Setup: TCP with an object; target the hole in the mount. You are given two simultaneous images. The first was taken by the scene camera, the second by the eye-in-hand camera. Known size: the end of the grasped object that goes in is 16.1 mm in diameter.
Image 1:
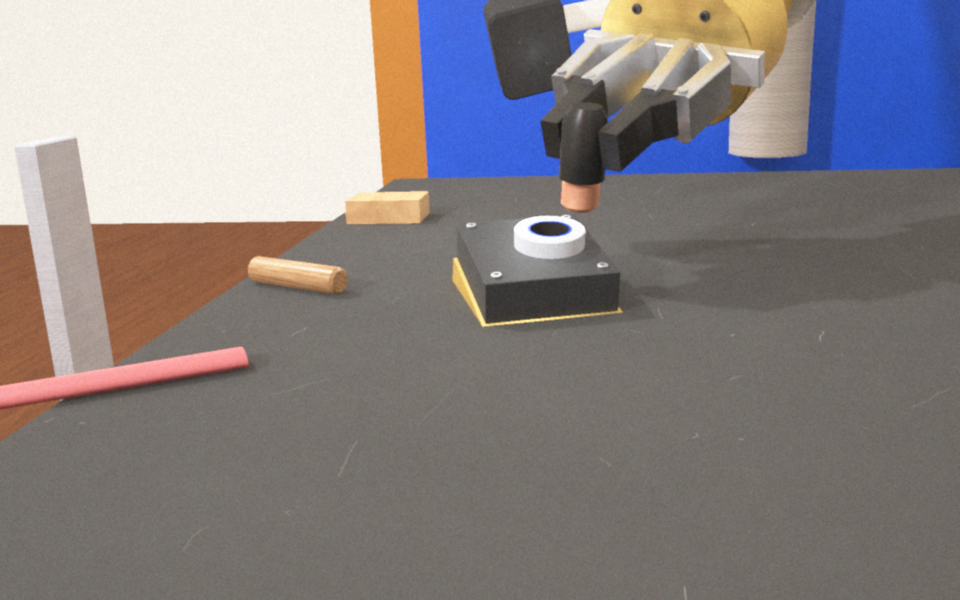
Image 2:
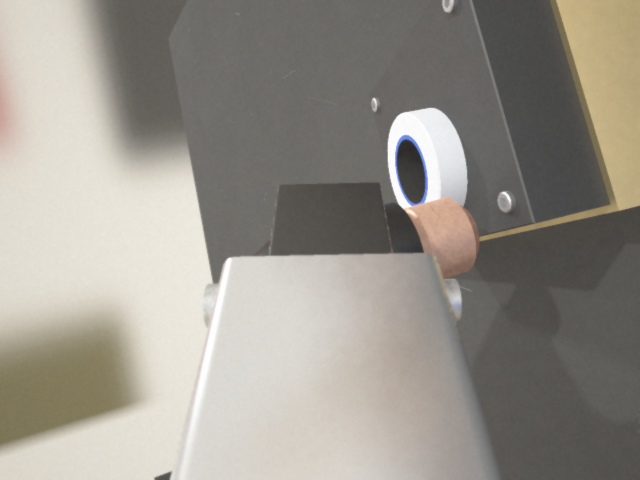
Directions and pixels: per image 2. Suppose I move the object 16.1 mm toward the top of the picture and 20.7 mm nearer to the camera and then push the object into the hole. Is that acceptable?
No. That move goes the wrong way. Shift the object 16.1 mm toward the top of the picture and 20.7 mm further from the camera. Then guide it straight in.
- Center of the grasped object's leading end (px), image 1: (579, 208)
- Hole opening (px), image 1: (549, 228)
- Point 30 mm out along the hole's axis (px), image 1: (551, 158)
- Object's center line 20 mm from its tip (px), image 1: (582, 164)
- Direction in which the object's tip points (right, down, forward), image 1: [-0.02, 0.90, 0.43]
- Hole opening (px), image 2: (410, 172)
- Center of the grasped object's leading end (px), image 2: (463, 232)
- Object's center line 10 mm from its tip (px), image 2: (420, 244)
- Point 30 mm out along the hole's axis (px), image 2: (295, 196)
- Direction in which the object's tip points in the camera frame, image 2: [0.95, -0.26, 0.20]
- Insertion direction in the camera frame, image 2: [0.96, -0.22, 0.19]
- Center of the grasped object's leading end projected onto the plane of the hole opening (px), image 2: (465, 231)
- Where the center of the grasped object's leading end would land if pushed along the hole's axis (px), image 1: (579, 209)

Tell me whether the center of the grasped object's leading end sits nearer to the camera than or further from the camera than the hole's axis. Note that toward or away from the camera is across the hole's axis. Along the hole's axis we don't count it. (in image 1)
Further

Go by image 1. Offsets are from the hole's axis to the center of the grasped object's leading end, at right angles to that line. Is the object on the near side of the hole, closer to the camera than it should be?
No
